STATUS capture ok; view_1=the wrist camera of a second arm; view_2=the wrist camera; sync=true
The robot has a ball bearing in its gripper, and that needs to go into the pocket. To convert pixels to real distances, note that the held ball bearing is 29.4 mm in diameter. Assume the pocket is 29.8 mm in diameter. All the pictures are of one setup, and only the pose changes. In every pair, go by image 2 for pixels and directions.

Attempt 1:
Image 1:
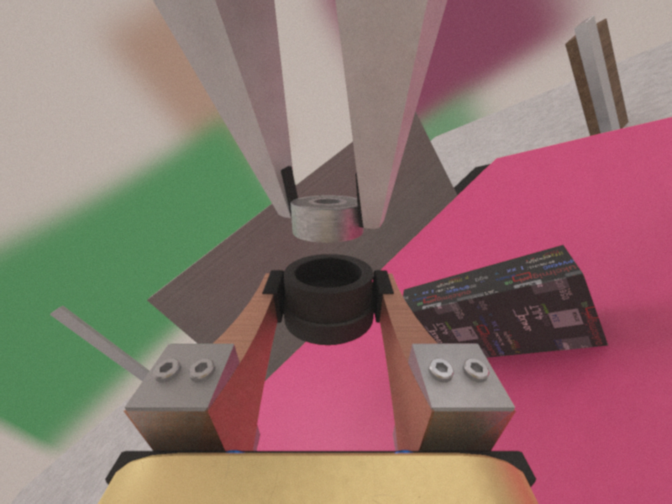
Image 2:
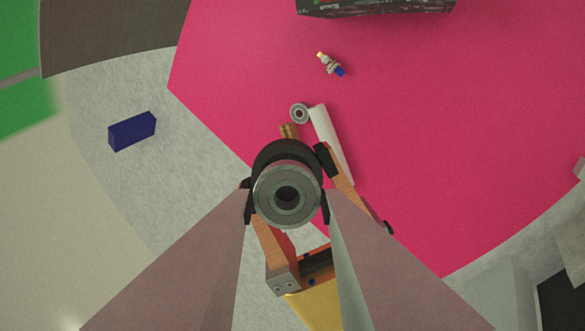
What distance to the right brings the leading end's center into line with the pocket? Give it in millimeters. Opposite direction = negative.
0.0

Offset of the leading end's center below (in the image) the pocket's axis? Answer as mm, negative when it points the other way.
0.0

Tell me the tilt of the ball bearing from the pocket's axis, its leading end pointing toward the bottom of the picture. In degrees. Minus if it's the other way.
0

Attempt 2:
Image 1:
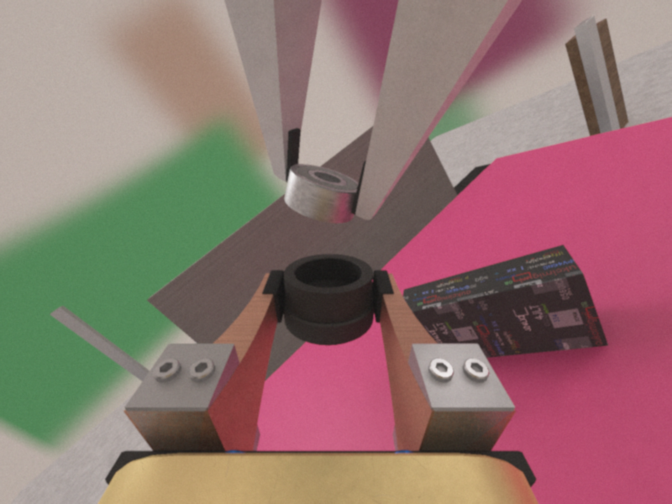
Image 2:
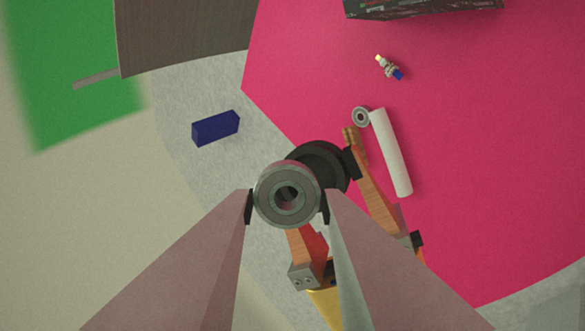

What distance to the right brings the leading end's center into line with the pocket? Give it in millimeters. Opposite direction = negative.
4.5

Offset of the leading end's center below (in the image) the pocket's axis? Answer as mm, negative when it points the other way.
-1.3

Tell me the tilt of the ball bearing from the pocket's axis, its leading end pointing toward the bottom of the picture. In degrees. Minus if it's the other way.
0

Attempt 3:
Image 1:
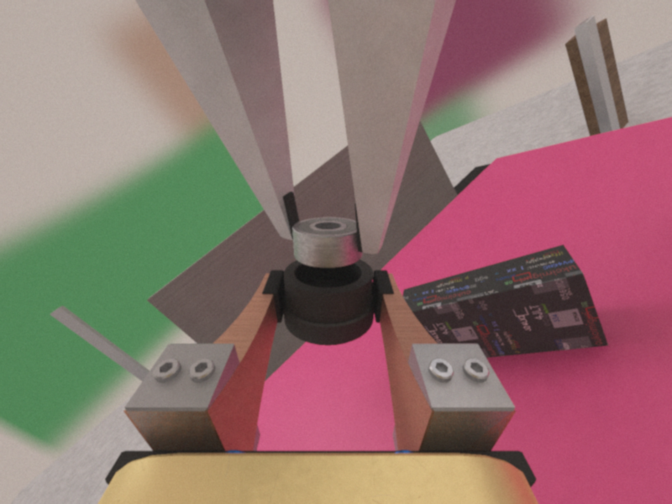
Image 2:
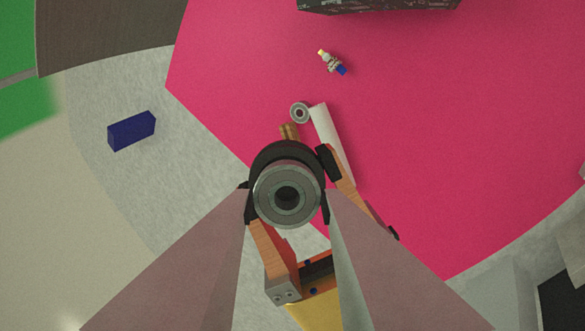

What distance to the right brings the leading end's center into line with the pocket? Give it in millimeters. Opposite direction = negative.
0.0

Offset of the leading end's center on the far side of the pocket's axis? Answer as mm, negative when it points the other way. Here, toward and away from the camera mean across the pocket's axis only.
0.0

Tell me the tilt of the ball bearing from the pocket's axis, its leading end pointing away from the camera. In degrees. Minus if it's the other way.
0

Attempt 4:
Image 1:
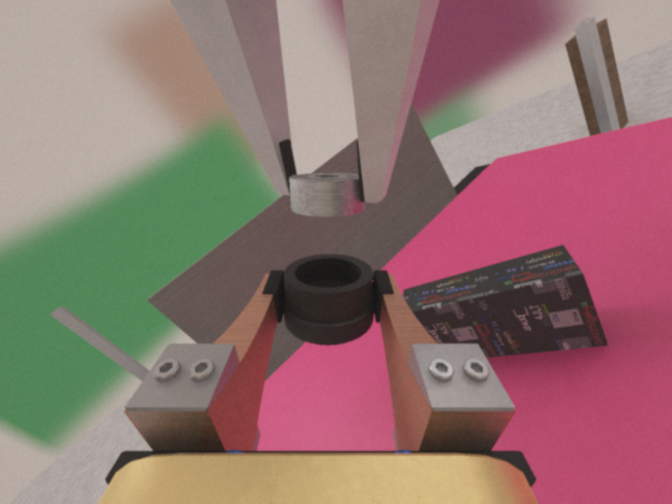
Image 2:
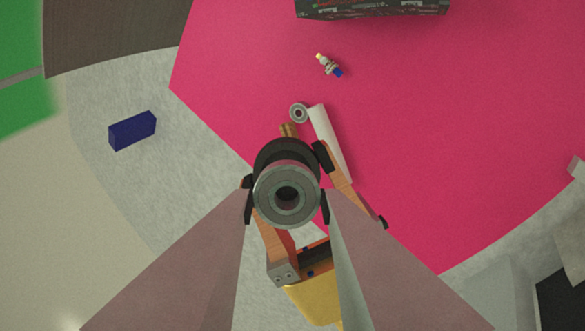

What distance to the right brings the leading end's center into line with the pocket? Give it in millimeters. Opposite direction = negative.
-0.1

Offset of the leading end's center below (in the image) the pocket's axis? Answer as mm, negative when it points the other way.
0.1

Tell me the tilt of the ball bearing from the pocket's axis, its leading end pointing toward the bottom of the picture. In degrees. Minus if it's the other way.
0

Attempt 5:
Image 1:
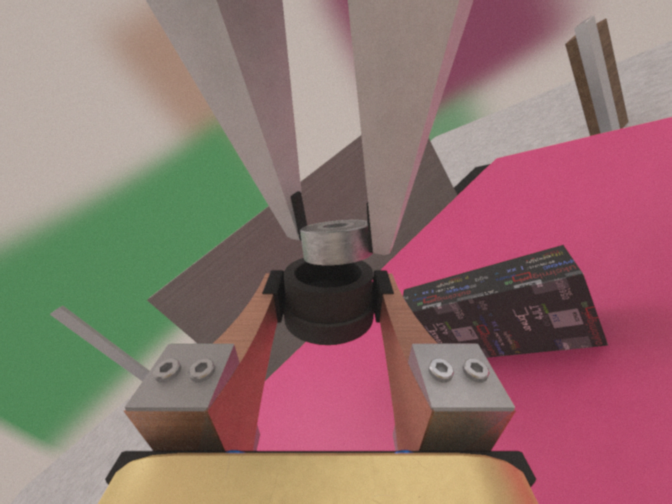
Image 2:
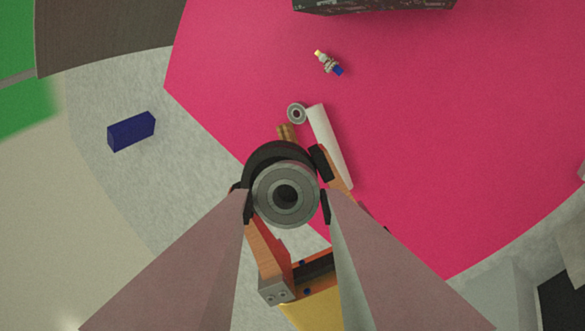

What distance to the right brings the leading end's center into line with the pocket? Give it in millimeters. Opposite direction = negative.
-4.9

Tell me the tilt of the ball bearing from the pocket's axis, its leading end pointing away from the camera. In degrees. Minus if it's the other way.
4
